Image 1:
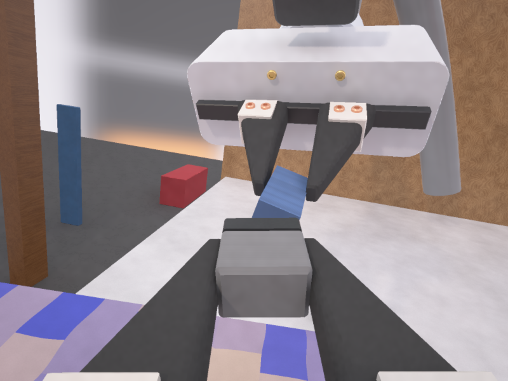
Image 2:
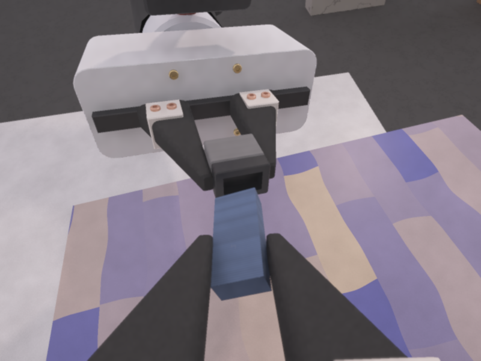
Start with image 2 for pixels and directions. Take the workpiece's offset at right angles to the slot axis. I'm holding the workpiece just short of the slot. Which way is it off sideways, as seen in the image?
Left.

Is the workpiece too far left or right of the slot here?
left

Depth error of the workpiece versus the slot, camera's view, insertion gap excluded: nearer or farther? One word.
nearer

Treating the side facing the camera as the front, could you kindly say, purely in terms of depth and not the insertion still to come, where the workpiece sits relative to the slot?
In front of it

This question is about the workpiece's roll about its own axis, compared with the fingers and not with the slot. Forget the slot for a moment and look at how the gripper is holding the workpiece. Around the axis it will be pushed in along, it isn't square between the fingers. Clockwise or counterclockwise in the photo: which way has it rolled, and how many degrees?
counterclockwise, 19 degrees

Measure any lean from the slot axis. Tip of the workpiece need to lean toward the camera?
Yes

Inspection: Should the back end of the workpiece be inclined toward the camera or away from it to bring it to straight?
The back end should be inclined 4° away from the camera.

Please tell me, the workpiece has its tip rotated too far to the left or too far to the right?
Too far to the right.

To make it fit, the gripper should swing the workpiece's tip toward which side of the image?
Left

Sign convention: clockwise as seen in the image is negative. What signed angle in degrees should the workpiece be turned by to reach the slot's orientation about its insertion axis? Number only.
-19
